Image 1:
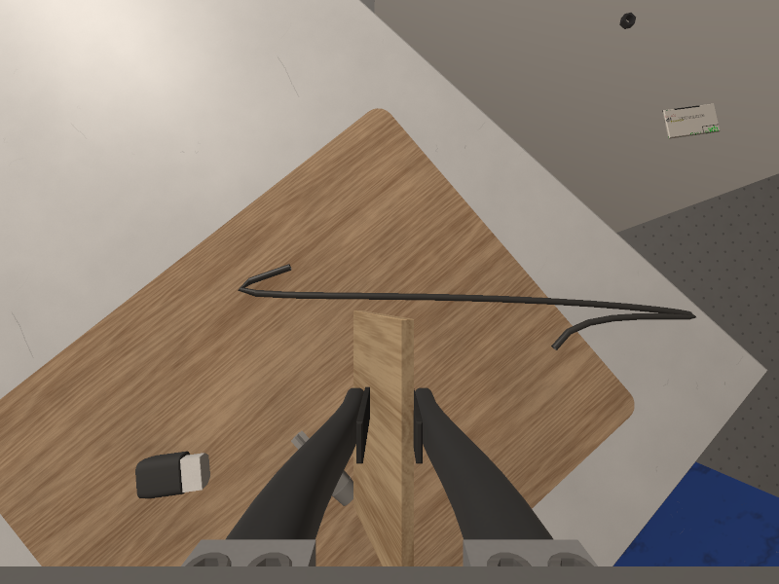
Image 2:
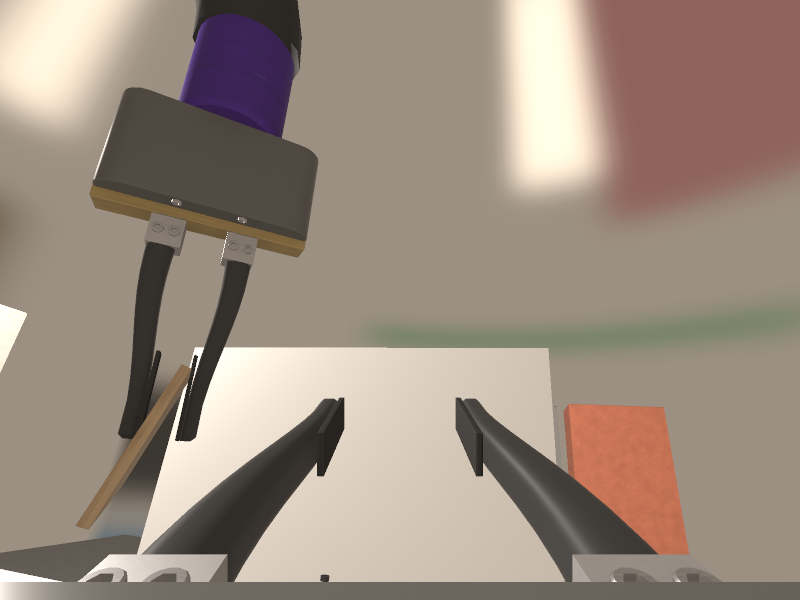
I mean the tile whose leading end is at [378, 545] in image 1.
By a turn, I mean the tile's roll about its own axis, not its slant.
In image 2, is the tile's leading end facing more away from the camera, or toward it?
toward
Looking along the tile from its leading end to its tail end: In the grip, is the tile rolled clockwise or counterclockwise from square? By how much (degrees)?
19° clockwise
